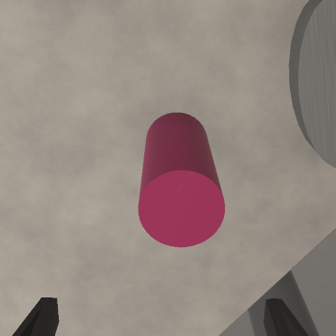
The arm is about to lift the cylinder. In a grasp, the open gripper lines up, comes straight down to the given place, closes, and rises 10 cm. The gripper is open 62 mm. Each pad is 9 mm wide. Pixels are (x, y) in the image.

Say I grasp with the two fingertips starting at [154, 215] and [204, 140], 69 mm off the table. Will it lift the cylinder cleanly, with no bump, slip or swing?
Yes
